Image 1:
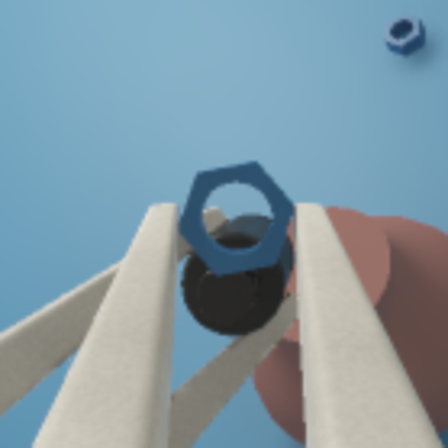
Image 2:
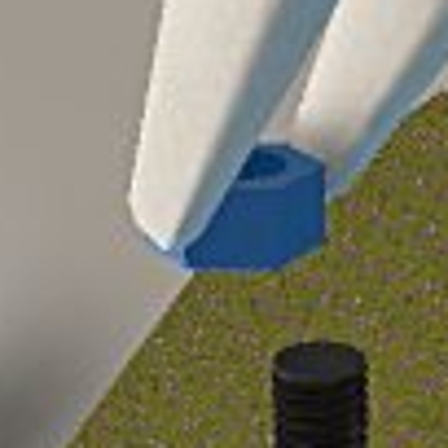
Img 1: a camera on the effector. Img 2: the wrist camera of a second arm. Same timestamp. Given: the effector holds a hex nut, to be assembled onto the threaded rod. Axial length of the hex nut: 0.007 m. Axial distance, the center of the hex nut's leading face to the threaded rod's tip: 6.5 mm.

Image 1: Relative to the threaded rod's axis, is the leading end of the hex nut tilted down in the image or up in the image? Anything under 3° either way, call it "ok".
ok
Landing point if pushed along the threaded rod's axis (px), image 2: (237, 319)
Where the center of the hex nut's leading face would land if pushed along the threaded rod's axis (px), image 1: (240, 213)
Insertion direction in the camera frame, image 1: [0.07, 0.03, 1.00]

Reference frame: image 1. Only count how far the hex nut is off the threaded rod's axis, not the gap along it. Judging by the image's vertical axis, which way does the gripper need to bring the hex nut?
Down

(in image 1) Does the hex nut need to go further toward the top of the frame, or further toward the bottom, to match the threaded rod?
Further toward the bottom
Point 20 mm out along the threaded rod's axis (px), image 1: (212, 313)
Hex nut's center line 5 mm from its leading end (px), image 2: (234, 185)
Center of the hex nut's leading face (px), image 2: (234, 245)
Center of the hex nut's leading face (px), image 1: (237, 215)
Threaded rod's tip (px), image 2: (319, 358)
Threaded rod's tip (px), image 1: (225, 295)
